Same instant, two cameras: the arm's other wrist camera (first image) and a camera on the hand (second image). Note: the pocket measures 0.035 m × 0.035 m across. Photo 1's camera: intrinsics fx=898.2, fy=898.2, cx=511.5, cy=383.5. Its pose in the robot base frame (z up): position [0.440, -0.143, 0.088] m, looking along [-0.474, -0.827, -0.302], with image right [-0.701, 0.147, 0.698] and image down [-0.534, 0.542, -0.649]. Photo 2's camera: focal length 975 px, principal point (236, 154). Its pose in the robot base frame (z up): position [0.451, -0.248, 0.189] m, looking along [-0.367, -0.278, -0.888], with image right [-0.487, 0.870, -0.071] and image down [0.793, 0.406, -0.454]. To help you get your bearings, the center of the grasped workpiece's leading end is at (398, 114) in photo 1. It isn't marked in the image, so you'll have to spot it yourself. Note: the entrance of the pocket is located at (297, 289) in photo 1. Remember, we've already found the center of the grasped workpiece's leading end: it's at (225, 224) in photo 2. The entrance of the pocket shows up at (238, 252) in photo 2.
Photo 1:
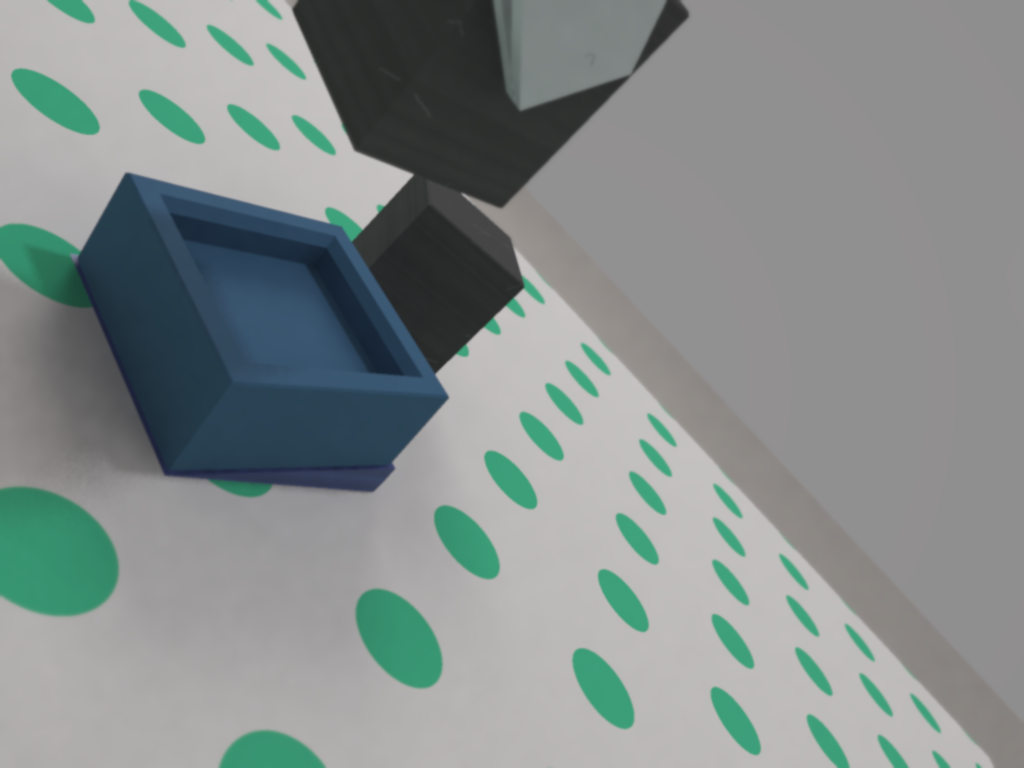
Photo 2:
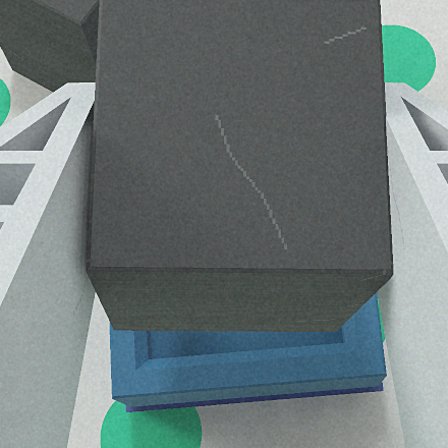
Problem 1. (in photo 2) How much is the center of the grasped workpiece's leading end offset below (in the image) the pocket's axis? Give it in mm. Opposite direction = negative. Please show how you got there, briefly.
Leading end at (225, 224), pocket at (238, 252)
Gap along the axis ≈ 37.7 mm
Pushed straight in, it lands at (240, 276)
Its miss has a component of 24.4 px down in the image
Scale that way ≈ 5.46 px/mm
Offset = 24.4 / 5.46 = 4.5 mm
Answer: 4.5
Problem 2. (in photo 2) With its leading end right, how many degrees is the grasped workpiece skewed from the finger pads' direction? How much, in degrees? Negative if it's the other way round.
-3
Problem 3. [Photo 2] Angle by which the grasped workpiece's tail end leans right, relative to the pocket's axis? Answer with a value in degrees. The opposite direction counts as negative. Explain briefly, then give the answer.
Leading end at (225, 224)
30 mm back along its center line: (236, 158)
If it were straight, that would be at (207, 158)
The difference has a component of 29.0 px right
At about 8.78 px/mm, that's 29.0 / 8.78 = 3.3 mm
Its tail end leans asin(3.3 / 30) = 6° that way, so its leading end points left
Answer: 6
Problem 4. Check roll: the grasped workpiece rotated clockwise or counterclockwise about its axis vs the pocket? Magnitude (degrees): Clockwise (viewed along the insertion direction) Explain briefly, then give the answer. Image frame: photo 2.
Across its leading end, its midline runs from (121, 222) to (329, 225)
Matched to the pocket, that would run from (121, 230) to (328, 217)
So it's rolled about 4° clockwise
Answer: clockwise, 4 degrees
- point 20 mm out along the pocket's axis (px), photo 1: (358, 205)
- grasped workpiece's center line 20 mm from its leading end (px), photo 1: (481, 14)
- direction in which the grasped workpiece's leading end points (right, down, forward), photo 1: [-0.66, 0.58, 0.48]
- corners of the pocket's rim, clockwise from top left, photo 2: (137, 168), (324, 151), (345, 341), (146, 358)
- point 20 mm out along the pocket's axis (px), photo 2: (230, 224)
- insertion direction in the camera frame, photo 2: [0.06, 0.32, 0.95]
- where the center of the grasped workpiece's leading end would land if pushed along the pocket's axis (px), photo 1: (276, 286)
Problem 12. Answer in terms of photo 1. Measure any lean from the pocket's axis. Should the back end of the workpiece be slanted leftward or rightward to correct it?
It should be slanted leftward.
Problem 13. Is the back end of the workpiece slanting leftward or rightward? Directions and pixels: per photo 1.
It slants rightward.
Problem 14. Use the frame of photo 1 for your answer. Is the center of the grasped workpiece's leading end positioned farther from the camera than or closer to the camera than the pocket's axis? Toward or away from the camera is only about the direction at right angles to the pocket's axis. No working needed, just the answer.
closer
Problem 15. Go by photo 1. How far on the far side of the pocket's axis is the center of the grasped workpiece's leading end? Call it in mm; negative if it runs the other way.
-3.3
